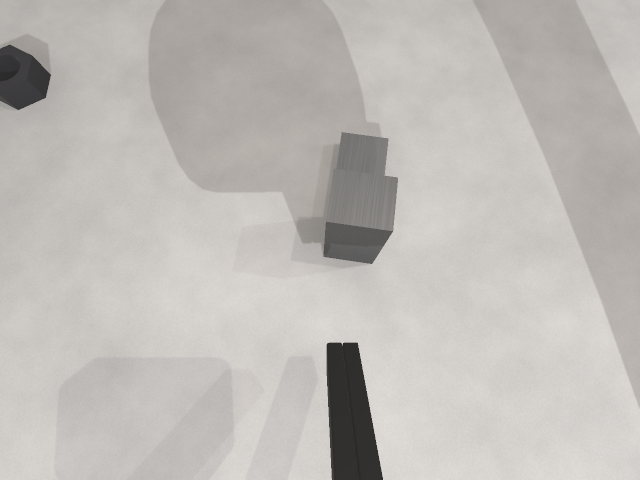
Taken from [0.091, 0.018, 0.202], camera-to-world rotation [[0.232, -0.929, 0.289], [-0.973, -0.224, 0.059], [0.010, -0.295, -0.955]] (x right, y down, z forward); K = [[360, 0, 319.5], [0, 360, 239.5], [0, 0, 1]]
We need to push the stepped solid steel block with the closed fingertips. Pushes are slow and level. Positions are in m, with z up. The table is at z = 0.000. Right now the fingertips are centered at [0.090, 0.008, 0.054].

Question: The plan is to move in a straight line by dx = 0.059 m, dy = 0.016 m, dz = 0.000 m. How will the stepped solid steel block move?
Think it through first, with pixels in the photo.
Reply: The push goes from [342, 359] to [335, 213].
In the photo, it goes mostly up.
The center of mass is at [356, 207]. Projected to the push's height, it's at [364, 180].
The push's line passes left of the center of mass.
Pushing up, left of the center of mass, turns it clockwise.
Answer: It slides, and turns clockwise by about 10° (seen from above).

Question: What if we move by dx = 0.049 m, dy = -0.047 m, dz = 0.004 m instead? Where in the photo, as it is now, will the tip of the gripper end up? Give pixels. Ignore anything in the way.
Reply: [480, 264]

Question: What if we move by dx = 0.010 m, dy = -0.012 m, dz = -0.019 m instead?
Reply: [370, 342]

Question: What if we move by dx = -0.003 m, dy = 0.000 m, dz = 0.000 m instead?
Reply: [340, 366]

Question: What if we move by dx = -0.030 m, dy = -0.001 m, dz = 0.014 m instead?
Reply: [328, 453]

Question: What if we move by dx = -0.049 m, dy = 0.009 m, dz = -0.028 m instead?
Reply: [292, 470]

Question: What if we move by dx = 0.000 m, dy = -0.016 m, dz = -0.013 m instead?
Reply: [376, 367]

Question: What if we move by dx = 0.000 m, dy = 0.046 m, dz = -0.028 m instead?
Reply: [243, 334]
